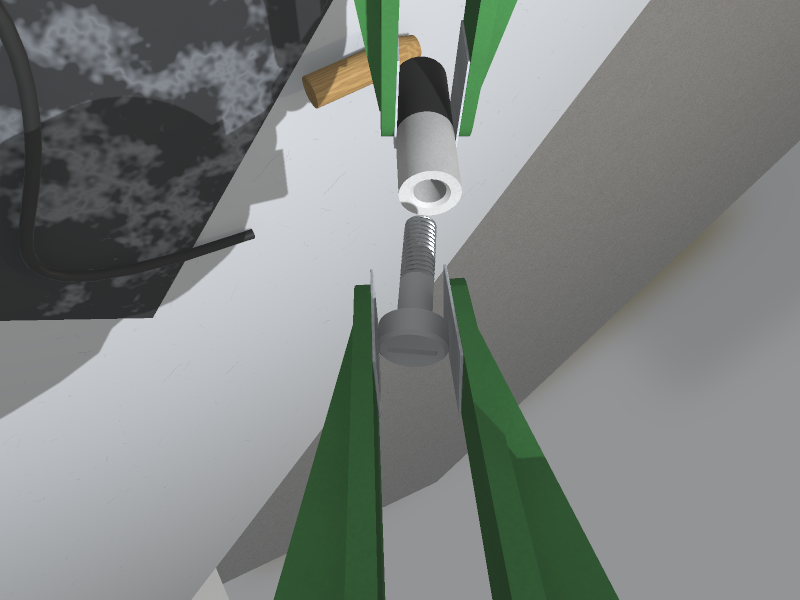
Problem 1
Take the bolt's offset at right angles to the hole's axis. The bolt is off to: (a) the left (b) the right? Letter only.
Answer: a
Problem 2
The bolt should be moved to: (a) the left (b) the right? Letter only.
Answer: b
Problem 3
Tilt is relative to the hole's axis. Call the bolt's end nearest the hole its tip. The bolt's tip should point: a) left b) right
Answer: a
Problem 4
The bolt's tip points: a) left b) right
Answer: b
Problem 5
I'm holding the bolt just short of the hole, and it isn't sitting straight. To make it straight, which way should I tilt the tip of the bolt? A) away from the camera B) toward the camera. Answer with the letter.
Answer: B
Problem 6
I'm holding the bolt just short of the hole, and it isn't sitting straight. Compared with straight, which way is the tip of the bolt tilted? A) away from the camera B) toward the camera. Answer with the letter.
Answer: A
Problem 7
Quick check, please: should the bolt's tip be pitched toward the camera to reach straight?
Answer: Yes
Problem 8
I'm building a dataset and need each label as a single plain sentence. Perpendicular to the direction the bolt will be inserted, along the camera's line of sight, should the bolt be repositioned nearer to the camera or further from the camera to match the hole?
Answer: It should be repositioned nearer to the camera.
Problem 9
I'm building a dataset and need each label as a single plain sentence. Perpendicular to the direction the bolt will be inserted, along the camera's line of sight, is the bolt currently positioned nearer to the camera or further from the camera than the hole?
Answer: It is positioned further from the camera.
